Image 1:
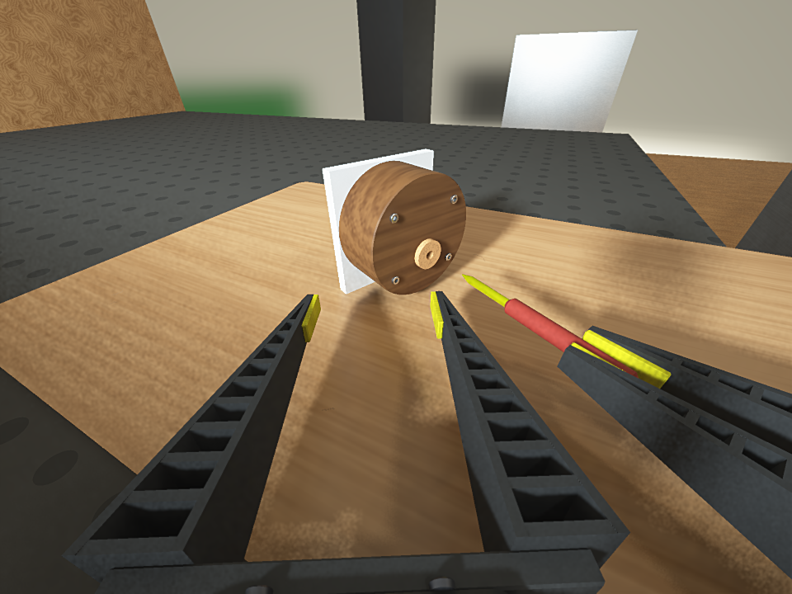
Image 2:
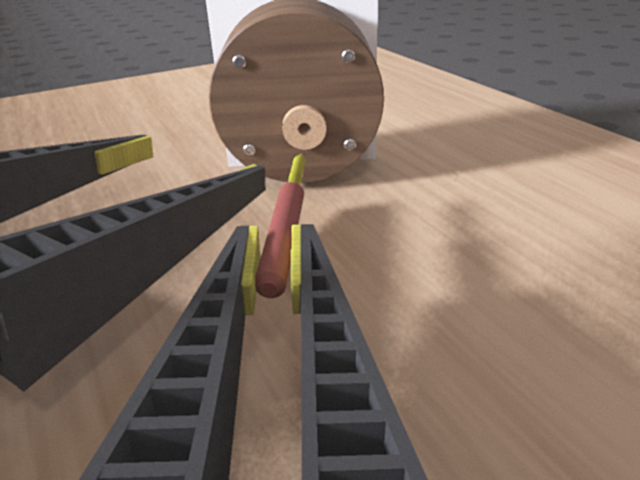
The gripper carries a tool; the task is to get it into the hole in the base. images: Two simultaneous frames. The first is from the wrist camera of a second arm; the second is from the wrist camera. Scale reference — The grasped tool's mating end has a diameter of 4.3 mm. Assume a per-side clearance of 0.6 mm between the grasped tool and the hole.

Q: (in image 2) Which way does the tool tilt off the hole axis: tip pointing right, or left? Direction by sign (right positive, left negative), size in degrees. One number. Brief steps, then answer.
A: Tip at (301, 154)
50 mm back along its center line: (286, 217)
If it were straight, that would be at (301, 218)
The difference has a component of 15.8 px left
At about 3.27 px/mm, that's 15.8 / 3.27 = 4.8 mm
Its tail end leans asin(4.8 / 50) = 6° that way, so its tip points right
Final answer: 6
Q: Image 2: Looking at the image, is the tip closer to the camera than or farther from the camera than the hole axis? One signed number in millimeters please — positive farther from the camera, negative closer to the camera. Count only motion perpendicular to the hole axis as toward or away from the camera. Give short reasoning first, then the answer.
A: Image 2: tip at (301, 154), hole at (304, 129)
Image 1: tip at (462, 274), hole at (429, 255)
Let g be the gap along the axis, d the offset away from image 2's camera, and s the offset to the right in image 2
s ≈ -1.3 mm
In image 2 it looks 9.4 mm out along the axis: 0.35 g + 0.94 d + 0.01 s = 9.4
In image 1 it looks 20.3 mm out along the axis: 0.78 g + 0.36 d + 0.51 s = 20.3
Solving: g = 26.9 mm, d = 0.0 mm
Final answer: 0.0
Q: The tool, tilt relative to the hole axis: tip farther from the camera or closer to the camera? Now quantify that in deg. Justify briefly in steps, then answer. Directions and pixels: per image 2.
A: Tip at (301, 154)
50 mm back along its center line: (286, 217)
If it were straight, that would be at (301, 218)
The difference has a component of 0.7 px closer to the camera
At about 2.85 px/mm, that's 0.7 / 2.85 = 0.2 mm
Its tail end leans asin(0.2 / 50) = 0° that way
Final answer: 0°
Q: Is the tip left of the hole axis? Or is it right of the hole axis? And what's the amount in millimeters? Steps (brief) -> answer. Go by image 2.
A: Tip at (301, 154), hole at (304, 129)
Gap along the axis ≈ 26.8 mm
Pushed straight in, it lands at (301, 129)
Its miss has a component of 3.2 px left
Scale that way ≈ 2.38 px/mm
Offset = 3.2 / 2.38 = 1.3 mm
Final answer: left, 1.3 mm
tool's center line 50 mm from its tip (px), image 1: (541, 325)
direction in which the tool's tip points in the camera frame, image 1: [-0.54, -0.50, 0.68]
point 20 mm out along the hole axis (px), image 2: (304, 147)
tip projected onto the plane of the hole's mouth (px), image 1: (428, 255)
